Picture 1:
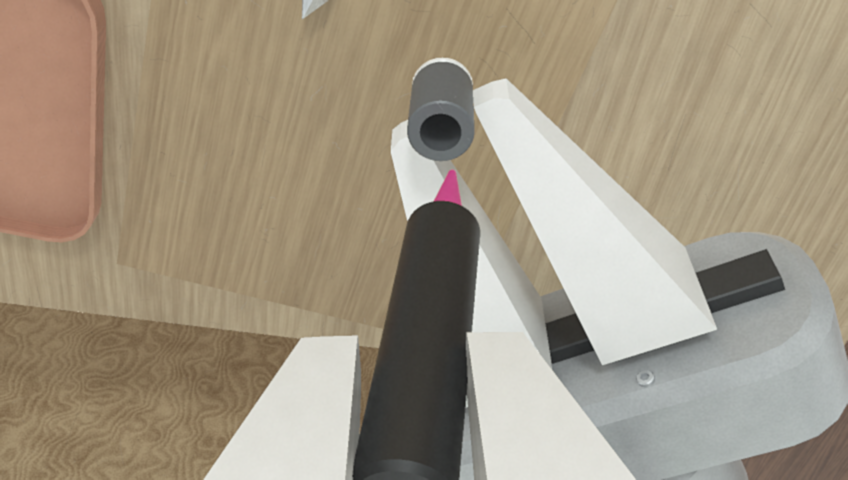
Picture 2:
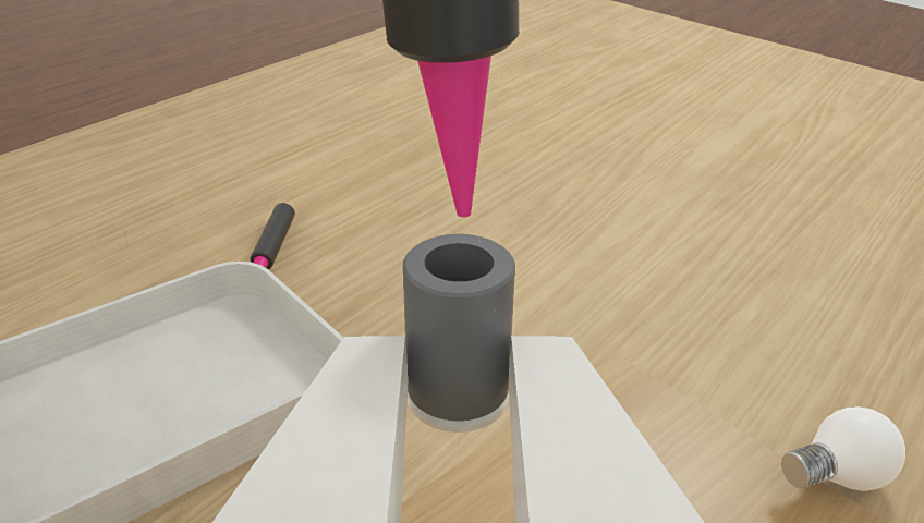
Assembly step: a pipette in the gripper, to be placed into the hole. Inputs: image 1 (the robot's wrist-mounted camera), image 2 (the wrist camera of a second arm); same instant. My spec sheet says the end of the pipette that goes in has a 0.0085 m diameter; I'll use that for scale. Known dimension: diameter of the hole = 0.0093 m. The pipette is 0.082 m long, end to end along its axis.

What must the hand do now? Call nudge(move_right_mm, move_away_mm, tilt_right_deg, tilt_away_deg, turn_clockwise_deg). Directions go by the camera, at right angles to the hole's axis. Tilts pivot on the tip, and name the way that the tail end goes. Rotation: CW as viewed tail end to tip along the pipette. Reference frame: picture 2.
nudge(-0.5, 5.0, 4, -2, 0)

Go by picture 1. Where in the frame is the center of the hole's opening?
(440, 132)

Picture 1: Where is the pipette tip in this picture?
(452, 173)

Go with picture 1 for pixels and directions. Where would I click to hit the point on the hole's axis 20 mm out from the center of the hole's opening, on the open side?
(438, 179)

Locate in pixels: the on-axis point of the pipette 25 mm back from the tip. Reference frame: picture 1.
(441, 241)

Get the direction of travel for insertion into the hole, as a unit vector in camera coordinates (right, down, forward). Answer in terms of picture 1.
[0.04, -0.59, 0.81]

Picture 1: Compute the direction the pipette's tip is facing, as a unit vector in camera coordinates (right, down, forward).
[0.11, -0.59, 0.80]

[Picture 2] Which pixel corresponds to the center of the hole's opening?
(459, 261)

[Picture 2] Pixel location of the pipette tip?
(463, 214)

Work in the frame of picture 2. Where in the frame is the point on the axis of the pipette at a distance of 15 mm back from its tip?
(456, 95)

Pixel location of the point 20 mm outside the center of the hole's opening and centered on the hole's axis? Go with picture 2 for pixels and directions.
(460, 122)

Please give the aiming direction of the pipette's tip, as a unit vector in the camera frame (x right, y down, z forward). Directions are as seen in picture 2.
[0.06, 0.84, 0.53]

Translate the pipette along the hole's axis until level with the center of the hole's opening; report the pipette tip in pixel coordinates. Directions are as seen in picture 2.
(463, 283)

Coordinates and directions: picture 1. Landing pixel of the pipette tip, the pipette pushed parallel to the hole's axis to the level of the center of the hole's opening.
(452, 149)
